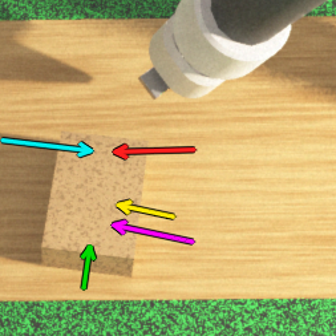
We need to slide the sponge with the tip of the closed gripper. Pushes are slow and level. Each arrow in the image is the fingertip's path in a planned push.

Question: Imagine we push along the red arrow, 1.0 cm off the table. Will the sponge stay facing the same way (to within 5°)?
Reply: No.
